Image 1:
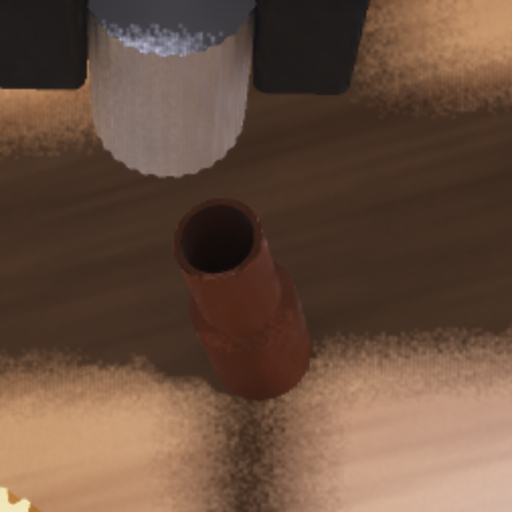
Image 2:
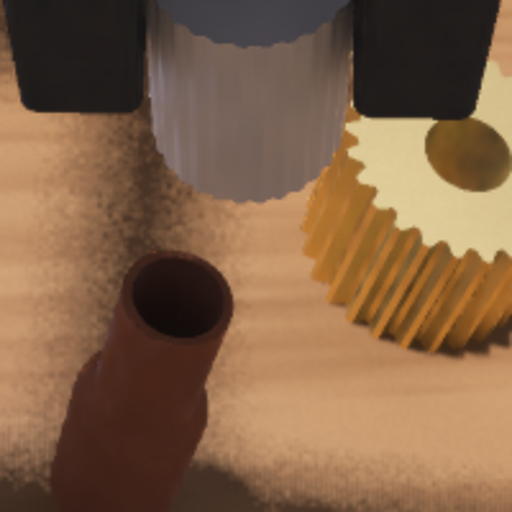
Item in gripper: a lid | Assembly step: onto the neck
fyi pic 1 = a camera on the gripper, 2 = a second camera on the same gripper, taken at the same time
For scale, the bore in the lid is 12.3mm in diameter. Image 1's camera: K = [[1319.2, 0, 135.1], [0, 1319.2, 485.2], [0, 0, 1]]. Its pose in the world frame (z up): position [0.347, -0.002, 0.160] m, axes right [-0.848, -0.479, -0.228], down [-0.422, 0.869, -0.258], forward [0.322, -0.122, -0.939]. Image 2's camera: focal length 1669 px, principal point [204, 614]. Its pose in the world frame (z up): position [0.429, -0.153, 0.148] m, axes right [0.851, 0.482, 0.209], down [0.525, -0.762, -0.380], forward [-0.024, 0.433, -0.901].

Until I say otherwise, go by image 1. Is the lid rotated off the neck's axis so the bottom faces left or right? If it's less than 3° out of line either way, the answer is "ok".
Left

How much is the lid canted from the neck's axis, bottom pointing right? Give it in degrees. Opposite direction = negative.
-13

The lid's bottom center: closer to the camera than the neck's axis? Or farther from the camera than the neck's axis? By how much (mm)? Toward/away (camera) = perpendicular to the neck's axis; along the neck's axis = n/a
Farther, 1.2 mm

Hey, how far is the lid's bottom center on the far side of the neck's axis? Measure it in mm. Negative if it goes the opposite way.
1.2
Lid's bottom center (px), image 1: [168, 111]
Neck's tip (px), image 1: [217, 238]
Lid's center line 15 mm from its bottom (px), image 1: [170, 20]
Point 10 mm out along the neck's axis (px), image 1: [203, 203]
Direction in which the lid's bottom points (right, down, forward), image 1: [0.01, 0.33, 0.94]
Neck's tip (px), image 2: [178, 297]
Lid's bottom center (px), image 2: [248, 121]
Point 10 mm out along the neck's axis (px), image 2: [198, 240]
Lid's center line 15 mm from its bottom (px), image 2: [250, 3]
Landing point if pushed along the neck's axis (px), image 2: [180, 307]
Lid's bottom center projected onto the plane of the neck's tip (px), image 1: [214, 230]

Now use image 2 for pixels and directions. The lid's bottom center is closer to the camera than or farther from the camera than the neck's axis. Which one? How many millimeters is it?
Closer, 1.1 mm

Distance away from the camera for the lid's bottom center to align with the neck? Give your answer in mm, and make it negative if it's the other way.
1.1
